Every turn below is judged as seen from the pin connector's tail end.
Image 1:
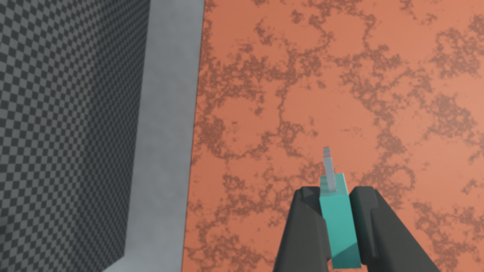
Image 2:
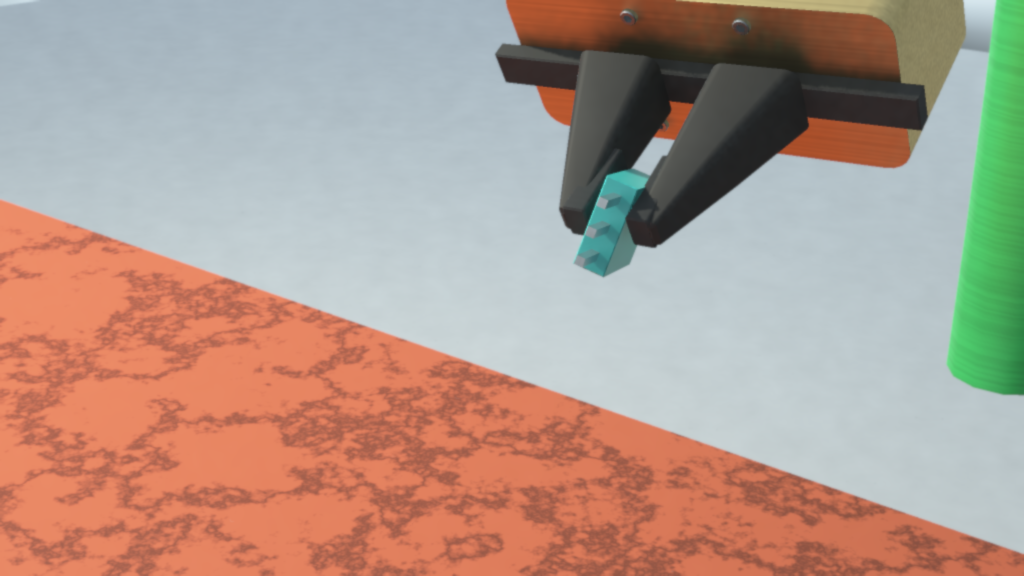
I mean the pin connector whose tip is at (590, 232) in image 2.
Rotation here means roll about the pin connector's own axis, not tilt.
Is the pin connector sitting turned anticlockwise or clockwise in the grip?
Anticlockwise
